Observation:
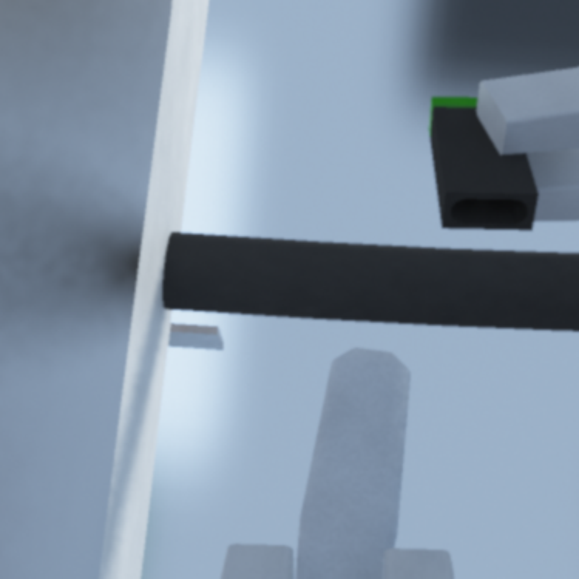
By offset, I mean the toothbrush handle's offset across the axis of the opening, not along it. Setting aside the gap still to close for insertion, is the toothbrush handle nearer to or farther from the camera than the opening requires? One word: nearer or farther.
farther

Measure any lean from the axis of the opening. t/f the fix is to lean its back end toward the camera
false

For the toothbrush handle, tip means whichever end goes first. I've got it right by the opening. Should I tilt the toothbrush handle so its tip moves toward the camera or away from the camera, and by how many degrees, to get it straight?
Tip toward the camera, 5°

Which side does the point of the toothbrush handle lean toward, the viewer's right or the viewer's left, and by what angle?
The viewer's right, 6°

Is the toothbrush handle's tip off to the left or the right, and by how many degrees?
The right, 6°

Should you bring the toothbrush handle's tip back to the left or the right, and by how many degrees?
The left, 6°

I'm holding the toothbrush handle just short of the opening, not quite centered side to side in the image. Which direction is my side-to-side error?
Leftward.

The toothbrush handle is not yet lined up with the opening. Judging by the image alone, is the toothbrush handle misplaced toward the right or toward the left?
Toward the left

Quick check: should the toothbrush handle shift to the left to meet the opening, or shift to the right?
It should shift to the right.
